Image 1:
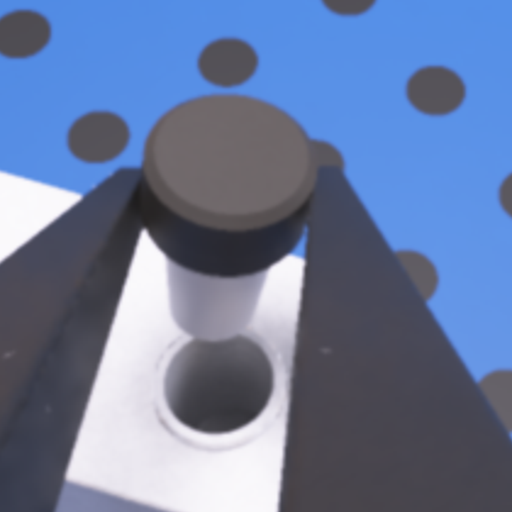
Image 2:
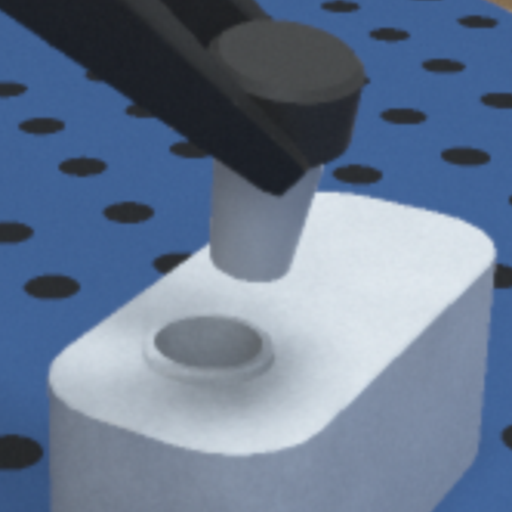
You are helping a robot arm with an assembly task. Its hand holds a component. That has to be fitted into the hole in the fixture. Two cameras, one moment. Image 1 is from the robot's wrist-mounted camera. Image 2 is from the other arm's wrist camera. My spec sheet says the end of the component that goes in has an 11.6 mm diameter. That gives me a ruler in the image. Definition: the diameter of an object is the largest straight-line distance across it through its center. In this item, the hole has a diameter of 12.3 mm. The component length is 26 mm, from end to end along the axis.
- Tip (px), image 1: [212, 303]
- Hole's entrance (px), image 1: [218, 382]
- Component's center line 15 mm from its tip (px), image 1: [223, 221]
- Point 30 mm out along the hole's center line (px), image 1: [192, 263]
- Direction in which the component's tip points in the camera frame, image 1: [-0.20, 0.62, 0.75]
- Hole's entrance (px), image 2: [208, 341]
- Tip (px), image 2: [250, 257]
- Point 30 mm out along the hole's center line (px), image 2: [213, 92]
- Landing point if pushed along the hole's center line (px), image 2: [247, 346]
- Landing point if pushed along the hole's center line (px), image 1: [220, 344]
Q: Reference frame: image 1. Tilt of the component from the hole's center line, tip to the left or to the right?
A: Left
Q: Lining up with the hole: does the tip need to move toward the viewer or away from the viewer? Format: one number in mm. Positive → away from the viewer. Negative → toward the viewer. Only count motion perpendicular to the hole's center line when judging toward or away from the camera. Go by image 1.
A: -4.4
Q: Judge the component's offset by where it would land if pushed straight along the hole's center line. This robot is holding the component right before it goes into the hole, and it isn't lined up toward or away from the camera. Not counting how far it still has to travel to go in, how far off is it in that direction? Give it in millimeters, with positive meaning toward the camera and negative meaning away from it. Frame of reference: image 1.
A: -4.4 mm
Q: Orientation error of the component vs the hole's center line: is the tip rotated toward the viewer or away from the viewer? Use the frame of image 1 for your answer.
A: Toward
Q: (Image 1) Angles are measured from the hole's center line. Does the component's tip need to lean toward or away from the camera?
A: It needs to lean away from the camera.
